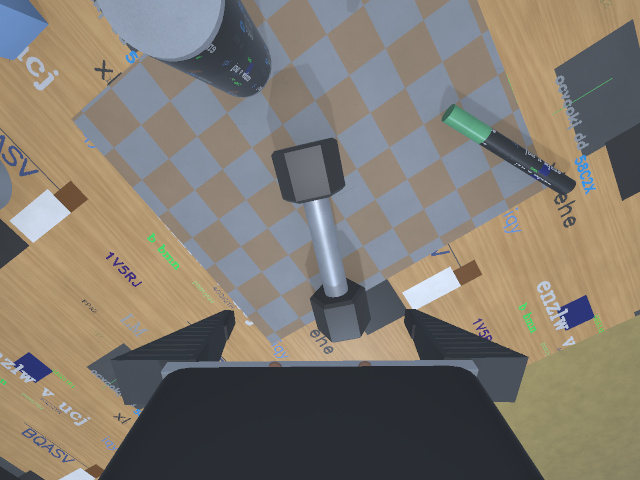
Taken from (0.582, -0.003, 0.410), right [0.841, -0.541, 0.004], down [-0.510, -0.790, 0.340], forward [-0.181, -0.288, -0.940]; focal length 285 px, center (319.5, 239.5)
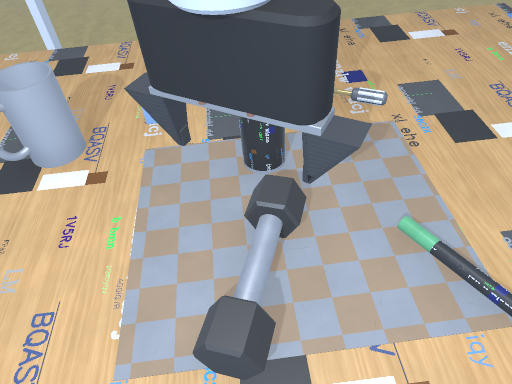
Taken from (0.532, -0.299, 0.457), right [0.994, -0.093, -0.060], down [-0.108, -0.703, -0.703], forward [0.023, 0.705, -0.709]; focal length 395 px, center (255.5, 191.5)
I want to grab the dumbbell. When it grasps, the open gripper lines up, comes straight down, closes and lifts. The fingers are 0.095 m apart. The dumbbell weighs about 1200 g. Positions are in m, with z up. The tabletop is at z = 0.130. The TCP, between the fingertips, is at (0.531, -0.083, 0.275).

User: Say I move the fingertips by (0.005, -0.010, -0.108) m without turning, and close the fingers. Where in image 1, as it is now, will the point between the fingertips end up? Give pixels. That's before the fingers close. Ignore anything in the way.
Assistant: (329, 252)

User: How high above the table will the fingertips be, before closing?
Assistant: 0.036 m

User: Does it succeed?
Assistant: No.

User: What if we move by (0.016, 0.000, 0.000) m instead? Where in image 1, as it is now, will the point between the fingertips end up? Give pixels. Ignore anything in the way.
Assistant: (344, 302)

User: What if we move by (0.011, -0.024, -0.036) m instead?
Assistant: (351, 303)
